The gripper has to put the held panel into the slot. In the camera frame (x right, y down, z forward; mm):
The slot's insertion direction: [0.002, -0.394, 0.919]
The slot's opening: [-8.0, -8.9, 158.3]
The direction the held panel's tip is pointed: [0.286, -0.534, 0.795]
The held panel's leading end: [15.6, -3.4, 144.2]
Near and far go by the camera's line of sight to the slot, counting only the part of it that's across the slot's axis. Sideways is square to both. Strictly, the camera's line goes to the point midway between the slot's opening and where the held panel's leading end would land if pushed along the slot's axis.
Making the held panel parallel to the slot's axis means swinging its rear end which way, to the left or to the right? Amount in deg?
17° right
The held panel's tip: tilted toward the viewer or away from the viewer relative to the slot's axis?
toward
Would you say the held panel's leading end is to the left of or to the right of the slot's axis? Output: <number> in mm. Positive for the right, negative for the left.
23.6
